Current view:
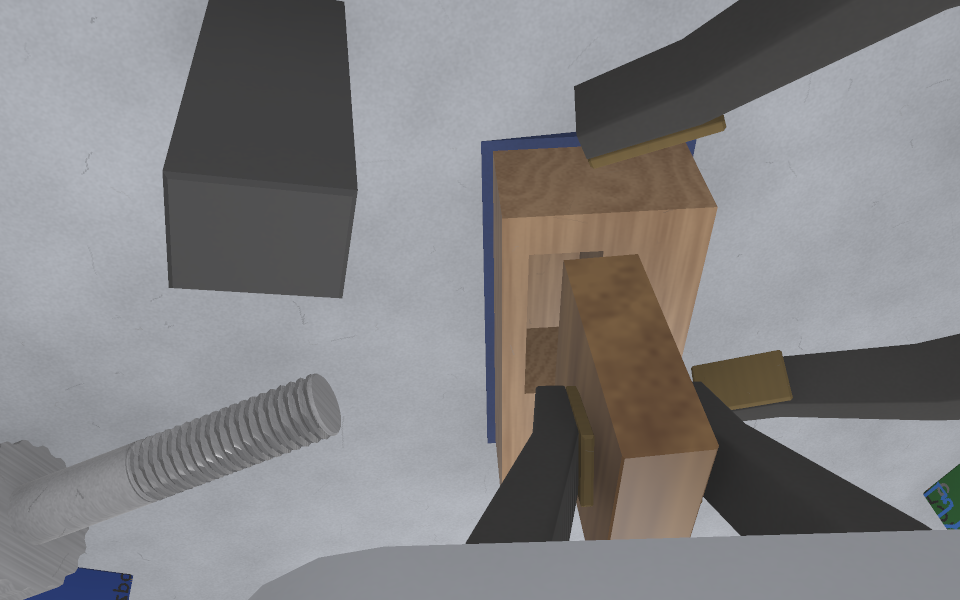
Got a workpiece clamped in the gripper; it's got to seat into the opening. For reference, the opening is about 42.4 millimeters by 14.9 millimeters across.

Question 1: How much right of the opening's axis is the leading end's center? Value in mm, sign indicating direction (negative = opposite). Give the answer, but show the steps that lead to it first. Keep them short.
Leading end at (591, 334), opening at (560, 328)
Gap along the axis ≈ 6.7 mm
Pushed straight in, it lands at (586, 312)
Its miss has a component of 28.6 px right
Scale that way ≈ 4.67 px/mm
Offset = 28.6 / 4.67 = 6.1 mm
=> +6.1
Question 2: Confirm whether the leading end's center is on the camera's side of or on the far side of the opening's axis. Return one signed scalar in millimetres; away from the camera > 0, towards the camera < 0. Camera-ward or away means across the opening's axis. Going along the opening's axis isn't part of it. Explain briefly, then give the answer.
Leading end at (591, 334), opening at (560, 328)
Gap along the axis ≈ 6.7 mm
Pushed straight in, it lands at (586, 312)
Its miss has a component of 10.5 px towards the camera
Scale that way ≈ 3.26 px/mm
Offset = 10.5 / 3.26 = 3.2 mm
=> -3.2
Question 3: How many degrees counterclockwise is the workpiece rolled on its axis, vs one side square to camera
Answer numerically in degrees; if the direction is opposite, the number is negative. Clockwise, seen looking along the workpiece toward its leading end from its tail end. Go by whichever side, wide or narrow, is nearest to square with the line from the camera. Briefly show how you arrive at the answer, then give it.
Across its leading end, its midline runs from (557, 337) to (625, 331)
Square to the camera, that would run from (558, 344) to (625, 324)
So it's rolled about 16° clockwise
=> -16
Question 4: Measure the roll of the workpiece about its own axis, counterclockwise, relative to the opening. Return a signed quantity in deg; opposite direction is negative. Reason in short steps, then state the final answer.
Across its leading end, its midline runs from (557, 337) to (625, 331)
Matched to the opening, that would run from (557, 337) to (625, 331)
So it's rolled about 0°
=> 0
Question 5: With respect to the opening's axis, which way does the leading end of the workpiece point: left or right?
Left
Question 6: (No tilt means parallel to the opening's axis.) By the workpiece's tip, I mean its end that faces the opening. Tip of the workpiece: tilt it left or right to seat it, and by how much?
Right by 3°
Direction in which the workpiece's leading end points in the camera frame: [-0.11, -0.66, 0.74]
